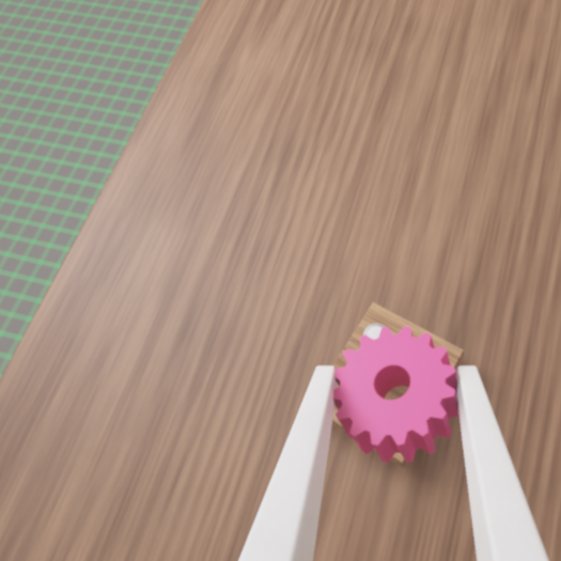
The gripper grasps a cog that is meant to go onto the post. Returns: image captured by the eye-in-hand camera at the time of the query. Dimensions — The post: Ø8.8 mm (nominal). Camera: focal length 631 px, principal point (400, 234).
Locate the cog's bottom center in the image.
(400, 402)
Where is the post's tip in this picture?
(376, 334)
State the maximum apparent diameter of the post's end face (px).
17
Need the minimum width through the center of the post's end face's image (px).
16
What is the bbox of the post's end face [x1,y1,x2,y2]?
[367, 326, 384, 342]
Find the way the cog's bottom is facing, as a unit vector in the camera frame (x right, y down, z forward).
[0.17, 0.60, 0.78]
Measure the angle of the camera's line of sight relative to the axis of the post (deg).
19.1
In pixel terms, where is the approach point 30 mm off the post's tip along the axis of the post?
(367, 301)
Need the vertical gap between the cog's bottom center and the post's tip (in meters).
0.0301
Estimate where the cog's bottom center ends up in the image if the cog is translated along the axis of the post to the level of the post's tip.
(405, 424)
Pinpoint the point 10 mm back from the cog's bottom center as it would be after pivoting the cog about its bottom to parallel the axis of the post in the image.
(399, 393)
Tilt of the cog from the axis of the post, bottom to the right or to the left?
right
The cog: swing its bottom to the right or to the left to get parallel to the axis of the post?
left
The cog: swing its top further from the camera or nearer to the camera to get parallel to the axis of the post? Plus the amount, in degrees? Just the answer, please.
11.6° nearer
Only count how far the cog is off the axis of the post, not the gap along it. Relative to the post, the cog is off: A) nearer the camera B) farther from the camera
A
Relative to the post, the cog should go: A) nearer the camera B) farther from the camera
B
